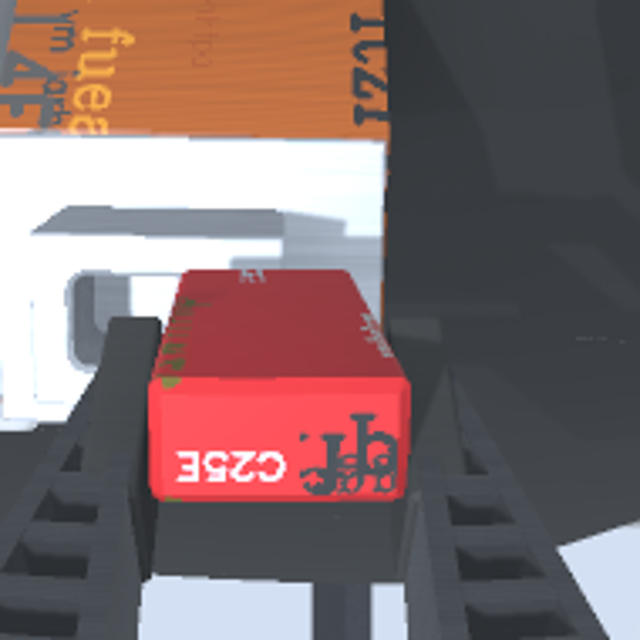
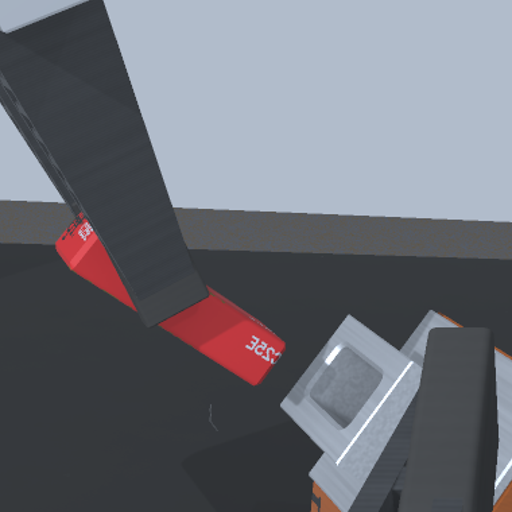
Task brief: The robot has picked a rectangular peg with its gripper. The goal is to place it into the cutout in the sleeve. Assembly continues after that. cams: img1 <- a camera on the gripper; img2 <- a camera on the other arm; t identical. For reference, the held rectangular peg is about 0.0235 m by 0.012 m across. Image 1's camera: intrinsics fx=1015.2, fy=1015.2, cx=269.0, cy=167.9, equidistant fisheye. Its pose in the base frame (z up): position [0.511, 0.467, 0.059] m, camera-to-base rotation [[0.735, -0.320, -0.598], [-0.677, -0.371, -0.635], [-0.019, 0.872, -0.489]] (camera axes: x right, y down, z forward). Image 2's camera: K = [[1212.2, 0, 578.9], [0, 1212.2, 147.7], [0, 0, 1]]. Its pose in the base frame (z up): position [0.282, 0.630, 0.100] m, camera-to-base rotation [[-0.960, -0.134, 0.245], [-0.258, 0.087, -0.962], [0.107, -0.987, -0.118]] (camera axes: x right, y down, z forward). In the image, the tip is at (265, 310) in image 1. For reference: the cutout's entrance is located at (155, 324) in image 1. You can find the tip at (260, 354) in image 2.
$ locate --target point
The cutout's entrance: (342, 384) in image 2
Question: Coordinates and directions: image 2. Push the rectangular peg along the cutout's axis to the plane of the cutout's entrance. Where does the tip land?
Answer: (301, 382)
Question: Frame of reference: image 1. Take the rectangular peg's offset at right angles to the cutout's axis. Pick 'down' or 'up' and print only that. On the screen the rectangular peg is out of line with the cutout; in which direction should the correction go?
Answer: down
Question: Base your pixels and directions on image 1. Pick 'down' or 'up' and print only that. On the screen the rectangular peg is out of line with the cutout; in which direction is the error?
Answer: up
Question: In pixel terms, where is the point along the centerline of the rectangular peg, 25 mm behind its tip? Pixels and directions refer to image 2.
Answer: (176, 299)
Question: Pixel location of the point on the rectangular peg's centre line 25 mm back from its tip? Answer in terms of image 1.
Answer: (271, 361)
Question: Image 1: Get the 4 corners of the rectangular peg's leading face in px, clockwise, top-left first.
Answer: (189, 276), (342, 276), (340, 343), (190, 344)
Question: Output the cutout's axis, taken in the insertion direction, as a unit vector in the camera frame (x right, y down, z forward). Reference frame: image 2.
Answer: [0.62, 0.60, 0.51]
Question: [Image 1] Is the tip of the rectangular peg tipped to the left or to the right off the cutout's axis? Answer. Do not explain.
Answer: Left
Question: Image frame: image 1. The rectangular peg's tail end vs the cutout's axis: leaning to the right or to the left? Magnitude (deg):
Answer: 2.0 deg right
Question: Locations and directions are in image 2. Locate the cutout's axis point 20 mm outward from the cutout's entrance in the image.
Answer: (279, 340)
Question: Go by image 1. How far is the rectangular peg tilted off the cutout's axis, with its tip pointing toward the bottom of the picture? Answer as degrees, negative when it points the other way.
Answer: +1.0
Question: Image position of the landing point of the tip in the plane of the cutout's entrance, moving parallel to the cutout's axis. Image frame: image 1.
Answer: (266, 288)
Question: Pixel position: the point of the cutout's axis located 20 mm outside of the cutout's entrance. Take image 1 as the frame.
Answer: (137, 363)
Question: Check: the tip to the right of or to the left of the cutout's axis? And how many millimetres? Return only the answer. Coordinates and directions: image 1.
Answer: 17 mm right
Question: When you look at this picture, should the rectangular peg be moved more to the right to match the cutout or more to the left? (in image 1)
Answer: left
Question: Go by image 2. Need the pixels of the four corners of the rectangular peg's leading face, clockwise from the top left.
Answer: (259, 326), (285, 349), (260, 383), (235, 359)
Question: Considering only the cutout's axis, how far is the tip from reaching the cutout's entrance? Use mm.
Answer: 14 mm
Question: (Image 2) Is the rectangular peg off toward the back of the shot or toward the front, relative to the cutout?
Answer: Toward the back
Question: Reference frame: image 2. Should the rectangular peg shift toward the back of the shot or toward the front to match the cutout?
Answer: Toward the front
